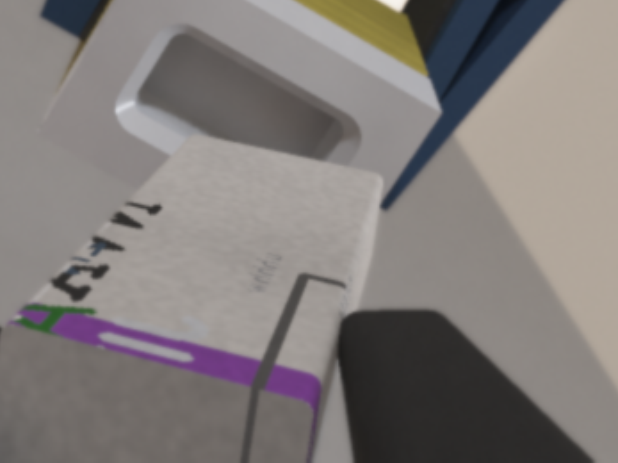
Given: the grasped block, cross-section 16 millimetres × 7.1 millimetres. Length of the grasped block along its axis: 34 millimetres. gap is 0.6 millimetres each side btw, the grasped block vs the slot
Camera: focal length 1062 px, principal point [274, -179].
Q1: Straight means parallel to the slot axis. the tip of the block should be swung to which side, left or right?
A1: left
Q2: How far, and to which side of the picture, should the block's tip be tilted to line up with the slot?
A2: 12° to the left
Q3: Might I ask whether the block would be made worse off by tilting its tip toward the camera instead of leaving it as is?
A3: No
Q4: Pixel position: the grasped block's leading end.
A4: [278, 196]
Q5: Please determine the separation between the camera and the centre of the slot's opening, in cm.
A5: 9.3 cm
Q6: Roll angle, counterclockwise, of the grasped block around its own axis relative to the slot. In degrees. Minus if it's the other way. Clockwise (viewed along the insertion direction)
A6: 24
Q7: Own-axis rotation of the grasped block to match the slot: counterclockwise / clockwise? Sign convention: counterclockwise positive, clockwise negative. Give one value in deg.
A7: -24
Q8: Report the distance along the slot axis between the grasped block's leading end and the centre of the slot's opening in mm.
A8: 5.7 mm
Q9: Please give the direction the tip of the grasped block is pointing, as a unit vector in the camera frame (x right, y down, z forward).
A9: [0.20, 0.01, 0.98]
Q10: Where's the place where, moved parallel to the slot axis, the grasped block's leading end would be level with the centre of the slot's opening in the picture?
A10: [277, 161]
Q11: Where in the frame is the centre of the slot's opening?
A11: [238, 123]
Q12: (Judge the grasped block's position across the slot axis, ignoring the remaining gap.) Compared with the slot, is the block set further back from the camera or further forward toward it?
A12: Further back
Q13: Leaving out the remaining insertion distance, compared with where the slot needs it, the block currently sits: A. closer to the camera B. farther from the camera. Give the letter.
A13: B
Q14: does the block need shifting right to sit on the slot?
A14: no
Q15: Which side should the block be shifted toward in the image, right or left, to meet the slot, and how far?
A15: Left, 3.3 mm
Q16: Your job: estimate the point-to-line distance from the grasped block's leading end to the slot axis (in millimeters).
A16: 4.8 mm
